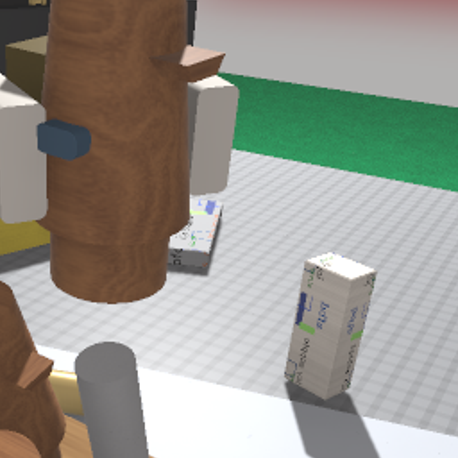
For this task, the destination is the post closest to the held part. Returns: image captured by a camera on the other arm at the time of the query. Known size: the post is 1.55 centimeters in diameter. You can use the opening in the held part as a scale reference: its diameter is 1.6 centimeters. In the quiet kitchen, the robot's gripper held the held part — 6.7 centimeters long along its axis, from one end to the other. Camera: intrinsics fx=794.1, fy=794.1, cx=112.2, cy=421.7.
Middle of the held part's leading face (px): (108, 275)
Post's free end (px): (104, 362)
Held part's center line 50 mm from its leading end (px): (117, 38)
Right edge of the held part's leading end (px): (165, 275)
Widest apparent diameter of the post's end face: 62 px
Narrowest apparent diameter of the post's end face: 41 px
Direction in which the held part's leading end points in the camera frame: [-0.04, 0.79, 0.61]
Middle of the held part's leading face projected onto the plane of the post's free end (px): (120, 352)
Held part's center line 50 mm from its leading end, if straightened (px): (74, 52)

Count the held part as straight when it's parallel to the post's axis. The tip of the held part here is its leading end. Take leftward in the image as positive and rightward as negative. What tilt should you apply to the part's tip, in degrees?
-10°

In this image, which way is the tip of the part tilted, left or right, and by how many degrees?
Left, 10 degrees

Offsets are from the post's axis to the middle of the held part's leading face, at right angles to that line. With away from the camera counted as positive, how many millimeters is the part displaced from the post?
2.5 mm

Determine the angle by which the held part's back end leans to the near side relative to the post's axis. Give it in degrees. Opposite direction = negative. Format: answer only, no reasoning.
-7

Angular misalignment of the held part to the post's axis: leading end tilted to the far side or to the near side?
Near side
